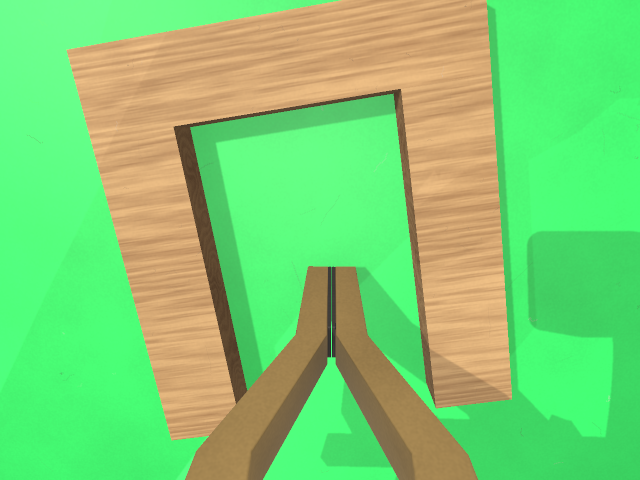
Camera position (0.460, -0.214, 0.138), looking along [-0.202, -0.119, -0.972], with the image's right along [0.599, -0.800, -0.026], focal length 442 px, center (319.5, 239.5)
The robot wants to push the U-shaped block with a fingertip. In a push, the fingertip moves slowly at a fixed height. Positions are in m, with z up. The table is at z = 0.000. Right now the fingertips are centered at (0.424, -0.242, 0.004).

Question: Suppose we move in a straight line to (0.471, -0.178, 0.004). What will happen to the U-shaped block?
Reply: It slides along with almost no turn.
